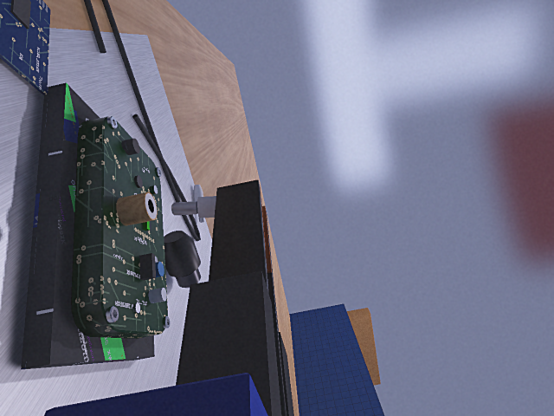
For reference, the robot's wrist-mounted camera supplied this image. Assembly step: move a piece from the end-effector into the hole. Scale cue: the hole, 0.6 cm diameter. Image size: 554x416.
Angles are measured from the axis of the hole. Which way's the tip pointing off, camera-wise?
Toward the camera.
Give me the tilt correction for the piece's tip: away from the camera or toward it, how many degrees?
Away from the camera, 7°
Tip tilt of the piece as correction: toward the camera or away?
As correction, the tip should be tilted 7° away from the camera.
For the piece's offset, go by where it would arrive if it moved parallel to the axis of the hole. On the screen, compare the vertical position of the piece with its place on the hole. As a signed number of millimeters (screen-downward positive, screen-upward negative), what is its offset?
+3.0 mm
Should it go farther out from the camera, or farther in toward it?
Farther out from the camera, 2.0 mm.
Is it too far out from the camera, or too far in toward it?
Too far in toward the camera, 2.0 mm.
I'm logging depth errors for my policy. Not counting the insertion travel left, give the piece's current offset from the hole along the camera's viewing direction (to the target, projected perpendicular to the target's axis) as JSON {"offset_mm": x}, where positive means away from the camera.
{"offset_mm": -2.0}
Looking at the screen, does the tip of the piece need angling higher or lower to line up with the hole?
Lower
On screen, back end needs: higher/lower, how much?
Higher, 8°
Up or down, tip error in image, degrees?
Up 8°
